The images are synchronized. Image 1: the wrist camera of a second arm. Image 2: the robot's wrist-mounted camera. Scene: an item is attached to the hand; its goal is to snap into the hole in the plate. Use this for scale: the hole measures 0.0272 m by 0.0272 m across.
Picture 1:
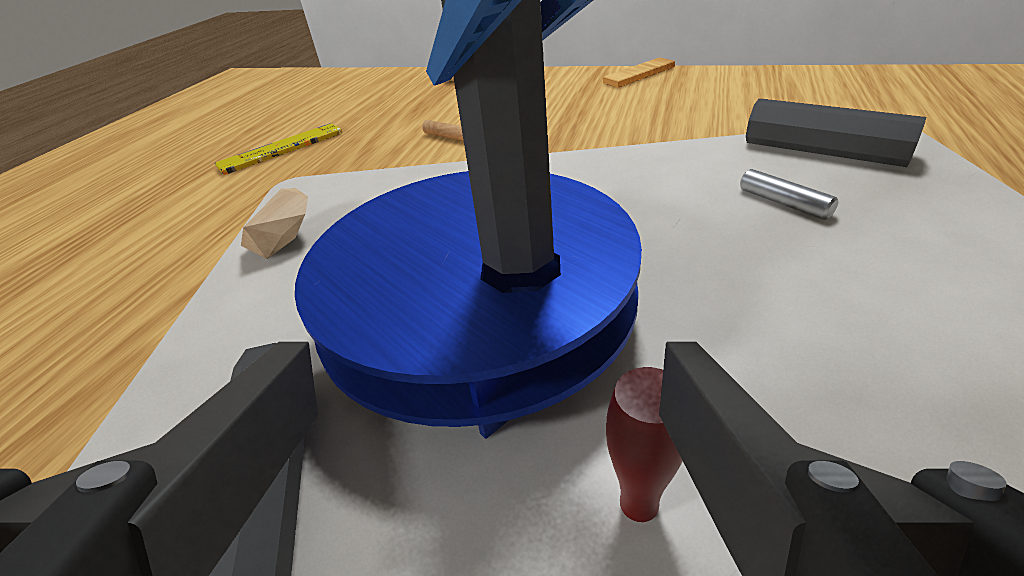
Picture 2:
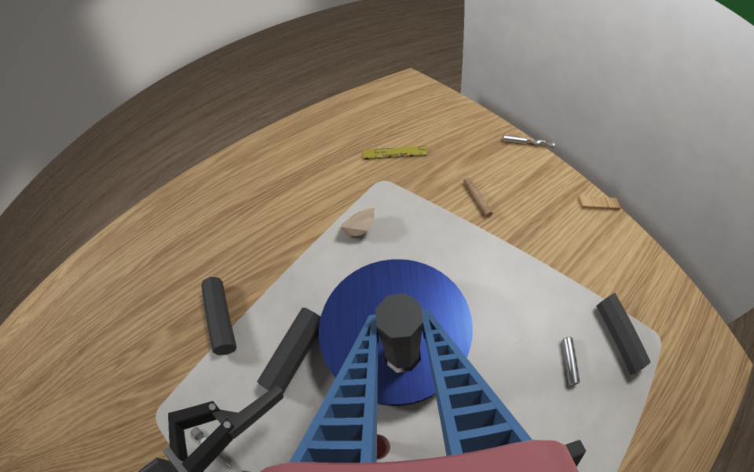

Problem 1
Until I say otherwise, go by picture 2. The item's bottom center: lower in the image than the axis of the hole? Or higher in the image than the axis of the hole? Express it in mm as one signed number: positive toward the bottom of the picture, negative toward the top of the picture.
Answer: -0.2
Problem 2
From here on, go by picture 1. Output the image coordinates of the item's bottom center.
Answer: [518, 252]
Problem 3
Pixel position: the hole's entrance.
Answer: [520, 267]
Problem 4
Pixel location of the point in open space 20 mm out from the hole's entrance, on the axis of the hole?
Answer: [515, 217]
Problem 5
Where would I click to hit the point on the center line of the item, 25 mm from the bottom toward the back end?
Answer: [511, 185]
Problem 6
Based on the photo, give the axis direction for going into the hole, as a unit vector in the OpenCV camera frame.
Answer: [0.10, 0.77, 0.62]
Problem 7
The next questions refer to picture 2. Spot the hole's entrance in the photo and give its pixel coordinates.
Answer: [402, 354]
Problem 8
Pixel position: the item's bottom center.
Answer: [402, 352]
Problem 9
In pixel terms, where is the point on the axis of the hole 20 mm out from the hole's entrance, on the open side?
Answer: [402, 348]
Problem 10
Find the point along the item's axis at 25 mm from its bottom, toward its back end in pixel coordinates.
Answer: [401, 344]
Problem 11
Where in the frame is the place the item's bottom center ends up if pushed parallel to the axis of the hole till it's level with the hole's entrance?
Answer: [402, 354]
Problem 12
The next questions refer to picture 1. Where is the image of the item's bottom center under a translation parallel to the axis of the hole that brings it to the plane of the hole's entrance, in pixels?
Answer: [520, 266]
